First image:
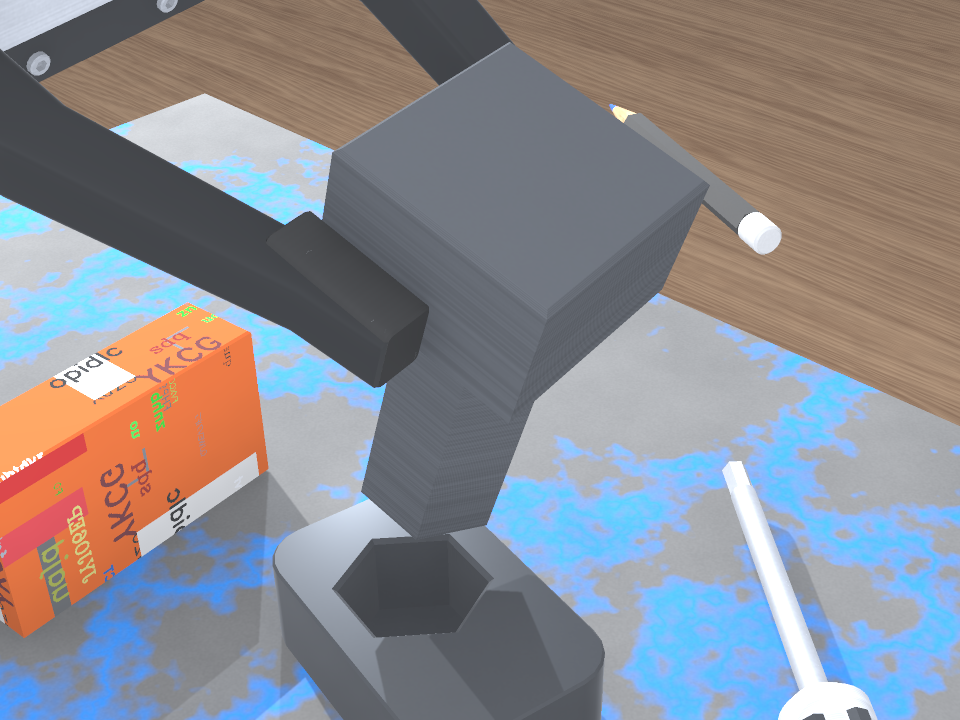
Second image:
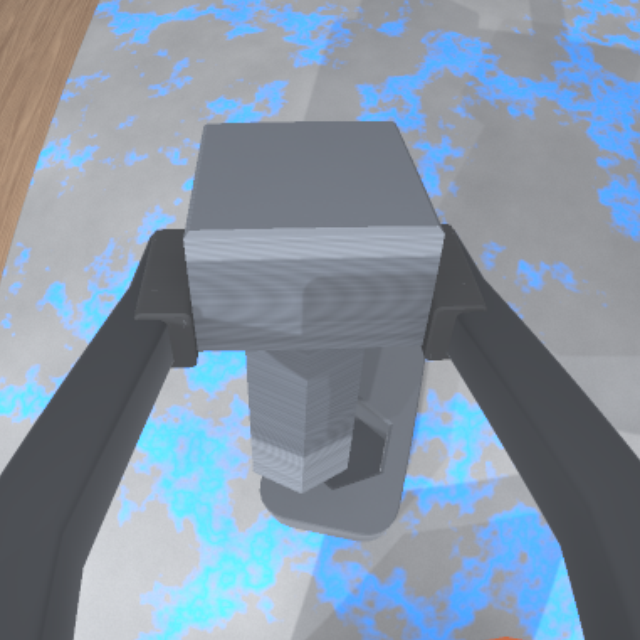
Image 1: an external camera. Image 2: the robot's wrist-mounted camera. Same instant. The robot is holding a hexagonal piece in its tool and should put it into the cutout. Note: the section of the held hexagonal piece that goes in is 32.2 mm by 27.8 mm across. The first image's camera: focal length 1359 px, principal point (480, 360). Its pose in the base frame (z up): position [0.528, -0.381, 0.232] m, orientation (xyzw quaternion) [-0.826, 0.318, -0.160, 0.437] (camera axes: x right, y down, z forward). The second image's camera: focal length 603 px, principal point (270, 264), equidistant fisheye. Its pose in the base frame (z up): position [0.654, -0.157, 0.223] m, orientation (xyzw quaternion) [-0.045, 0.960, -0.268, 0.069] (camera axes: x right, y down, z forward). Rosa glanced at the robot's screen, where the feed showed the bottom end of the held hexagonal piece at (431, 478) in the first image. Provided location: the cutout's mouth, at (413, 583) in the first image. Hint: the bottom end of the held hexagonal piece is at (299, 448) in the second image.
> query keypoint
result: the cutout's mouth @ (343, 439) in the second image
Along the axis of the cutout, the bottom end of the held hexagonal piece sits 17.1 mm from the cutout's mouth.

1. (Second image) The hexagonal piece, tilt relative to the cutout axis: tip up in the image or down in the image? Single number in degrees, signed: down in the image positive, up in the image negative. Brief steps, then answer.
Tip at (299, 448)
50 mm back along its center line: (303, 331)
If it were straight, that would be at (284, 395)
The difference has a component of 68.1 px up in the image
At about 3.92 px/mm, that's 68.1 / 3.92 = 17.4 mm
Its top leans asin(17.4 / 50) = 20° that way, so its tip points down in the image
Answer: 20
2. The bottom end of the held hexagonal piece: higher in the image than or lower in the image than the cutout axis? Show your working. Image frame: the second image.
Tip at (299, 448), cutout at (343, 439)
Gap along the axis ≈ 17.1 mm
Pushed straight in, it lands at (302, 461)
Its miss has a component of 19.4 px down in the image
Scale that way ≈ 2.89 px/mm
Offset = 19.4 / 2.89 = 6.7 mm
Answer: Lower
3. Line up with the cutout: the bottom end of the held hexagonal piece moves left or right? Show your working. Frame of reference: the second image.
Tip at (299, 448), cutout at (343, 439)
Gap along the axis ≈ 17.1 mm
Pushed straight in, it lands at (302, 461)
Its miss has a component of 41.8 px left
Scale that way ≈ 3.01 px/mm
Offset = 41.8 / 3.01 = 13.9 mm
Answer: Right
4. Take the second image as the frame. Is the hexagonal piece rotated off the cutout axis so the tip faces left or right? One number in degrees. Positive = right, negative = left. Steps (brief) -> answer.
Tip at (299, 448)
50 mm back along its center line: (303, 331)
If it were straight, that would be at (284, 395)
The difference has a component of 18.6 px right
At about 4.23 px/mm, that's 18.6 / 4.23 = 4.4 mm
Its top leans asin(4.4 / 50) = 5° that way, so its tip points left
Answer: -5
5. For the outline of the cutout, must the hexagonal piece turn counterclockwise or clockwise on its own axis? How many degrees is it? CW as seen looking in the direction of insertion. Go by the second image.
17° clockwise
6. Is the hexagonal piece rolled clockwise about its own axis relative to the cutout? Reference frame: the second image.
No
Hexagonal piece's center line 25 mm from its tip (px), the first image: (451, 412)
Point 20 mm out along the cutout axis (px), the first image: (409, 513)
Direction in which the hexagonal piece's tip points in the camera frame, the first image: [-0.19, 0.60, 0.77]
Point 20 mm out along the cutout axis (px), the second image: (343, 423)
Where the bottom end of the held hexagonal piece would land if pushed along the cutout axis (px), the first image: (434, 537)
